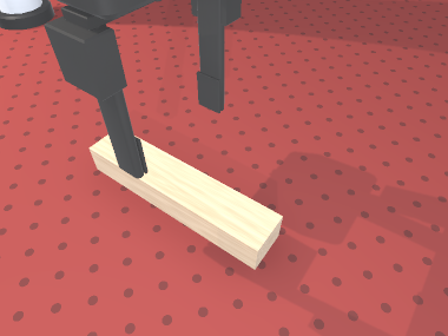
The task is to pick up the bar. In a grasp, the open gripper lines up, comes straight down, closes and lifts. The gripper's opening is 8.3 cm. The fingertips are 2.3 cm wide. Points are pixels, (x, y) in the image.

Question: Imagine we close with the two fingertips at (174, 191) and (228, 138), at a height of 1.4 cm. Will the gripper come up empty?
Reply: Yes
